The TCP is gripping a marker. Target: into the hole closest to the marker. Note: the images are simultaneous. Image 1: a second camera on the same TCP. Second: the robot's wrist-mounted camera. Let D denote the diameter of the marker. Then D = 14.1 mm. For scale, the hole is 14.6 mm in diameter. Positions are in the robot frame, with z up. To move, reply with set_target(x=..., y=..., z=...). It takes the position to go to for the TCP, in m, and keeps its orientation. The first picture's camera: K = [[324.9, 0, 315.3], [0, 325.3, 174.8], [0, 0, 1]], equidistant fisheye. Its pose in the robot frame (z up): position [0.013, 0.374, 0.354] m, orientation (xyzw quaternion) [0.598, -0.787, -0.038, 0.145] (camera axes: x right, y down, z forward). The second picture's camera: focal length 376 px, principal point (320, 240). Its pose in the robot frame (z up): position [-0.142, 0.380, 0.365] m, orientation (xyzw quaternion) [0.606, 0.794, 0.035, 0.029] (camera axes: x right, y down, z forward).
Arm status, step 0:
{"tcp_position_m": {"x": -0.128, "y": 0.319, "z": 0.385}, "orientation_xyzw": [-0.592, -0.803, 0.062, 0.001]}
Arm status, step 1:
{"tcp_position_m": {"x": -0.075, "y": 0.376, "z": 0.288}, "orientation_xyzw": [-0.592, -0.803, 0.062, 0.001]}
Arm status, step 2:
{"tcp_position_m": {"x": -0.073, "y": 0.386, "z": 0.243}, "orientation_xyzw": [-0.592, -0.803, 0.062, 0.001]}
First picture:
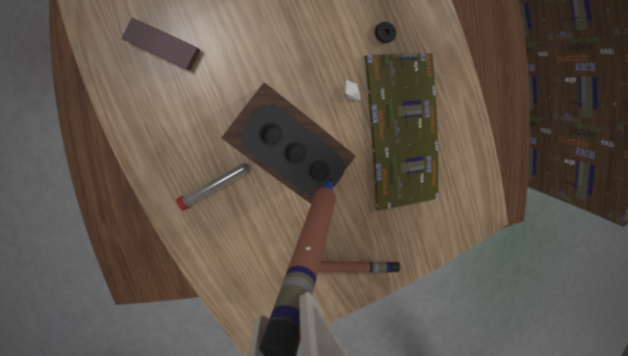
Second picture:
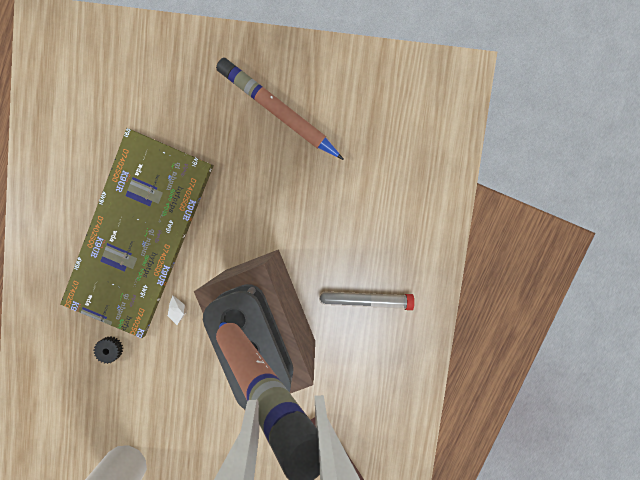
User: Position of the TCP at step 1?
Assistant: {"x": -0.075, "y": 0.376, "z": 0.288}

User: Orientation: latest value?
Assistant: [-0.592, -0.803, 0.062, 0.001]

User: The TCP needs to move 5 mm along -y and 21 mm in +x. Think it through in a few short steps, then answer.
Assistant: Now at {"x": -0.073, "y": 0.386, "z": 0.243}
Move by {"x": 0.021, "y": -0.005, "z": 0.000}
x: -0.073 + 0.021 = -0.052
y: 0.386 - 0.005 = 0.381
z: 0.243 + 0.000 = 0.243
=> set_target(x=-0.052, y=0.381, z=0.243)

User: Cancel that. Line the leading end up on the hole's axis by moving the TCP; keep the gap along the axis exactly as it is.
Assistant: set_target(x=-0.070, y=0.391, z=0.243)
